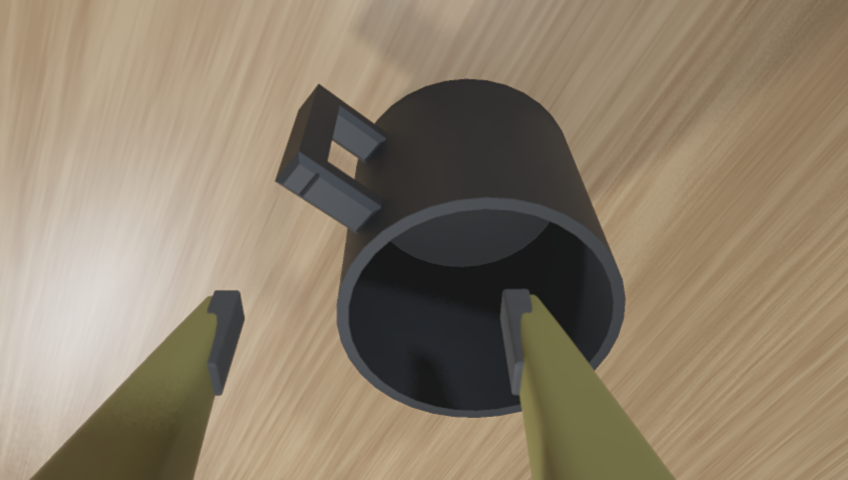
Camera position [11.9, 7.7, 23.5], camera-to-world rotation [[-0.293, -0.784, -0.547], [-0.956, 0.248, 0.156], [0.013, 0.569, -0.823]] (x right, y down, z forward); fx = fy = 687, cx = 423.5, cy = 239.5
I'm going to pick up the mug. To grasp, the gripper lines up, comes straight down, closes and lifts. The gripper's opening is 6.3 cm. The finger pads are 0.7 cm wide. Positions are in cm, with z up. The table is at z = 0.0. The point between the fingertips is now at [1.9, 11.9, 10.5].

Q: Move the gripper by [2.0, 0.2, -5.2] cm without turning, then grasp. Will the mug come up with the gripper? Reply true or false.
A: false
